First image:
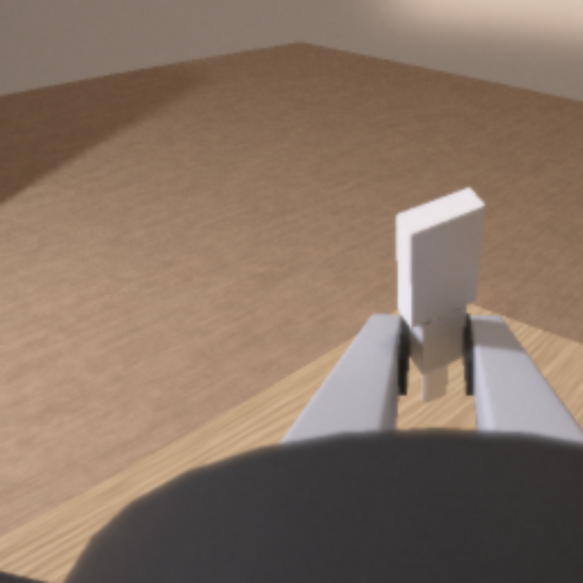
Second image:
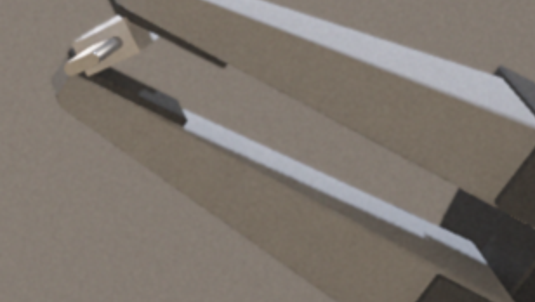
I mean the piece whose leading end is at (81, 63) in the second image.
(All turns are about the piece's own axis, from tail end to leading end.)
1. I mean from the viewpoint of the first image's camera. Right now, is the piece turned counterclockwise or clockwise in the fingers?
Counterclockwise
